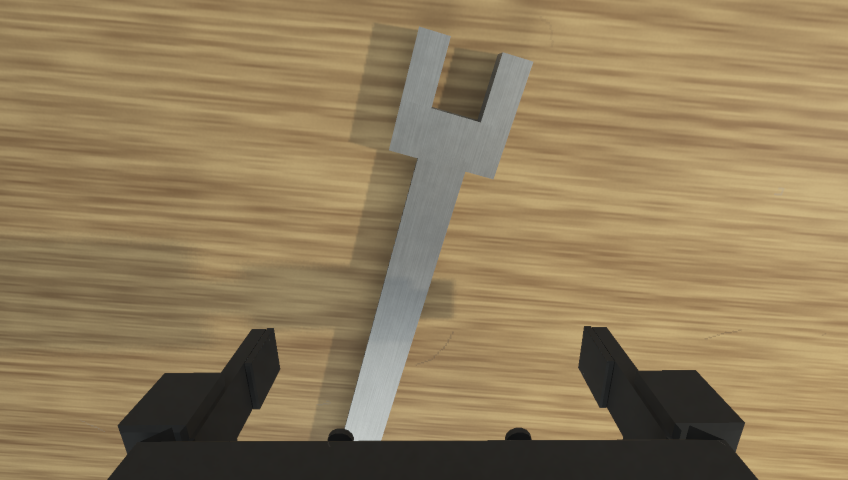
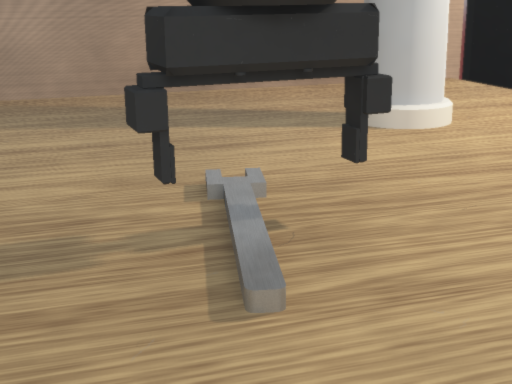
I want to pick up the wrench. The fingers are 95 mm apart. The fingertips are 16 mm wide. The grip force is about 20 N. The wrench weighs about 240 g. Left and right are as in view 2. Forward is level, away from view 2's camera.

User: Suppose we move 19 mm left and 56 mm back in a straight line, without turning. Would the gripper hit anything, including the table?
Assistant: No.
